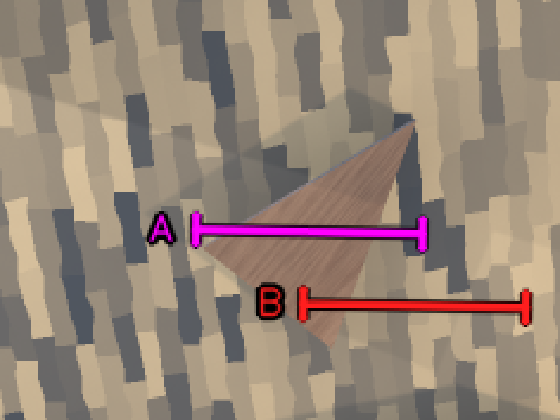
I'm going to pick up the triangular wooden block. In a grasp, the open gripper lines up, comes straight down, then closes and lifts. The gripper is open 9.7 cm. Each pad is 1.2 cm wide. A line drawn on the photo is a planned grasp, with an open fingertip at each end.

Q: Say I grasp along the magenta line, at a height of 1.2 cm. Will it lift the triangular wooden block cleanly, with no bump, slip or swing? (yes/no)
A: yes
